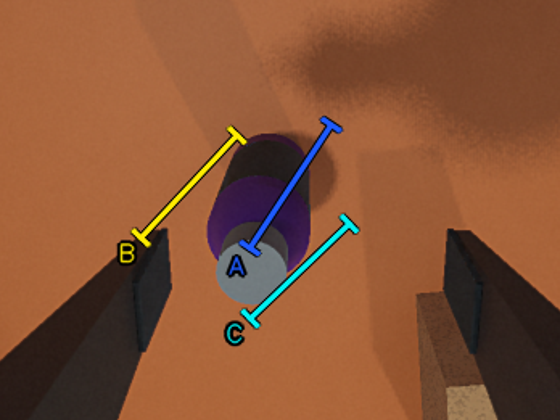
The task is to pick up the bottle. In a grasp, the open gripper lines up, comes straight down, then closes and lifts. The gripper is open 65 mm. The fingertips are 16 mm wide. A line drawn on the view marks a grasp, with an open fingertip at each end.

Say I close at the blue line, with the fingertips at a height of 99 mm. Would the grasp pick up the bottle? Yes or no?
No
